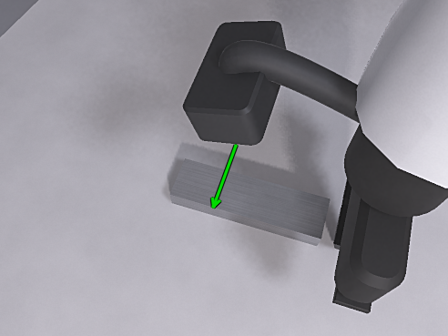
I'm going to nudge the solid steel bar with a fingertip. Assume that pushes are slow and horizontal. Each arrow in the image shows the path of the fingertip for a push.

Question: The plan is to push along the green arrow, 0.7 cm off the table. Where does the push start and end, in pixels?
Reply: From (235, 145) to (213, 206)

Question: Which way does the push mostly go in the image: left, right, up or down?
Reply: down

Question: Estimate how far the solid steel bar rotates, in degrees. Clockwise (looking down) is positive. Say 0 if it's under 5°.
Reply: -34
